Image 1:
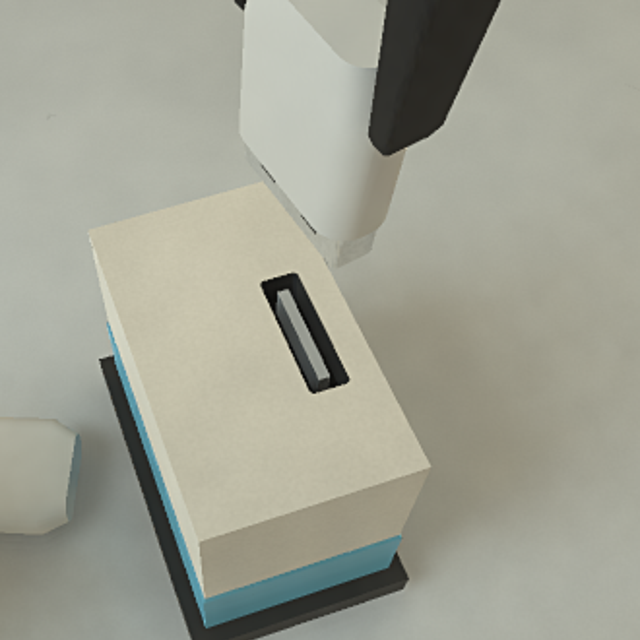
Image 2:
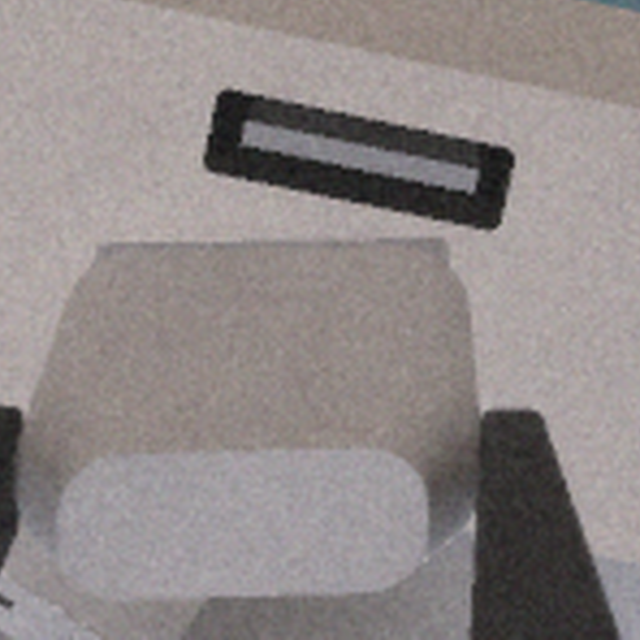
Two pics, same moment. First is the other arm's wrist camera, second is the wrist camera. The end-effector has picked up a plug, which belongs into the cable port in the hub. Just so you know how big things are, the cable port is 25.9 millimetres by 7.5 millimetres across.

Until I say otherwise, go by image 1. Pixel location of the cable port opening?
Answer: (303, 330)
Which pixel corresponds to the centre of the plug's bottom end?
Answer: (305, 202)
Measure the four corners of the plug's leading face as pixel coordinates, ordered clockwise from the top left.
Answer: (242, 156), (280, 139), (372, 251), (333, 271)
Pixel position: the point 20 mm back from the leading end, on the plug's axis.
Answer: (322, 96)
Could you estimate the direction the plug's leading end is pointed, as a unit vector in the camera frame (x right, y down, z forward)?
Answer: [0.01, 0.40, 0.92]
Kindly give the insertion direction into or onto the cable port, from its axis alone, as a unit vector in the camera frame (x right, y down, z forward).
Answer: [0.04, 0.45, 0.89]
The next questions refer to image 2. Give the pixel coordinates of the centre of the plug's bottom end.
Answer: (273, 285)
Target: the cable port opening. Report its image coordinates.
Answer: (359, 160)
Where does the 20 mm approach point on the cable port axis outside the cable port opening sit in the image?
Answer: (338, 255)
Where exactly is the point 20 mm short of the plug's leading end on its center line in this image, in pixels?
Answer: (257, 416)
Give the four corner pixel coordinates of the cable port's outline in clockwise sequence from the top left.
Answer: (218, 86), (518, 149), (498, 233), (200, 170)
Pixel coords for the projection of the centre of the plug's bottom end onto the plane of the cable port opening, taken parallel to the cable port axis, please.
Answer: (311, 151)
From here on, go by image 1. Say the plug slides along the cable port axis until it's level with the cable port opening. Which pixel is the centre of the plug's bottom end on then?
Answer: (294, 313)
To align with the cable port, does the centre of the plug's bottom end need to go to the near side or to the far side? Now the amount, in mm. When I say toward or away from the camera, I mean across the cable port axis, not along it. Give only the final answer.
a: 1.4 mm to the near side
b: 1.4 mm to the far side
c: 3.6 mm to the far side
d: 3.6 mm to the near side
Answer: d
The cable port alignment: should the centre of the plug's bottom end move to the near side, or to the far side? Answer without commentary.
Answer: Near side
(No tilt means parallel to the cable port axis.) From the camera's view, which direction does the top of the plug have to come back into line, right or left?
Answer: Left
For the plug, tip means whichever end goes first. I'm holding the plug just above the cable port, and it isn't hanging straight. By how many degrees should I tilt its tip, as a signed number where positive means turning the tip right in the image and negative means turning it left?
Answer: 2°
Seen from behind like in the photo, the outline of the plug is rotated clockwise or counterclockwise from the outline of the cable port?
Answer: counterclockwise
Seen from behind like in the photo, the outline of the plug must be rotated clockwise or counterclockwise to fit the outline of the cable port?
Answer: clockwise
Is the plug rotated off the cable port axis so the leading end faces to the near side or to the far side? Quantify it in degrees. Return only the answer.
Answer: 3° to the far side
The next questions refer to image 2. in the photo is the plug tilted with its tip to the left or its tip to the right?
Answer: left
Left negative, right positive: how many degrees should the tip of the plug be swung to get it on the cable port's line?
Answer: 4°
